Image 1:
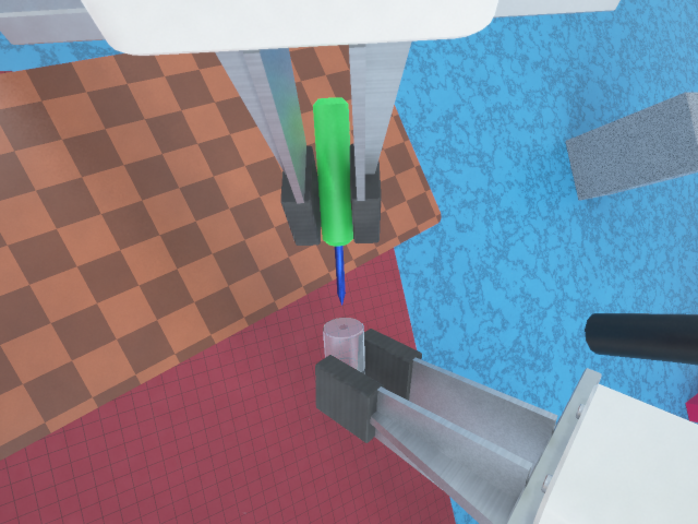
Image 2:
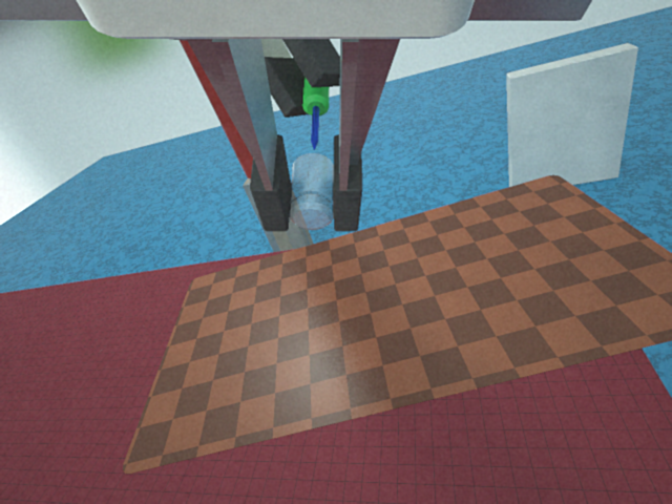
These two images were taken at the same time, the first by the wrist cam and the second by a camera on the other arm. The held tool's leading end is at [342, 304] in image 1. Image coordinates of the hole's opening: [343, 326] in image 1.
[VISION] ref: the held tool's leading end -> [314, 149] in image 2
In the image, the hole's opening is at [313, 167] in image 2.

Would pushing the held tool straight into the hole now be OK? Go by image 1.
Yes. It's lined up and straight, so push it straight in.
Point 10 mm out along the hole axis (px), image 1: [342, 305]
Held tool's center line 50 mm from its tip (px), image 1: [335, 182]
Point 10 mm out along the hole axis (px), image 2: [314, 150]
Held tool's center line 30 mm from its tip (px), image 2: [316, 104]
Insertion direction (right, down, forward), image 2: [0.00, 0.86, -0.51]
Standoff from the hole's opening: 10.4 mm
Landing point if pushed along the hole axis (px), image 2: [313, 167]
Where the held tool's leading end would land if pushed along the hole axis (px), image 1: [343, 326]
